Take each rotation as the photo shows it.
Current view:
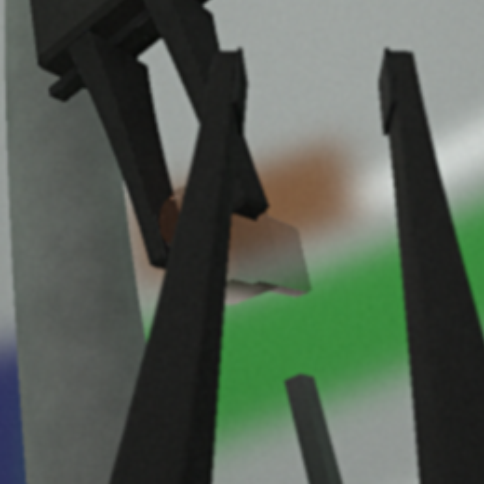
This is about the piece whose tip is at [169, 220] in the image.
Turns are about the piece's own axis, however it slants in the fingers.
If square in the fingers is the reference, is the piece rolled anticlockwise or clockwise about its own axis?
clockwise
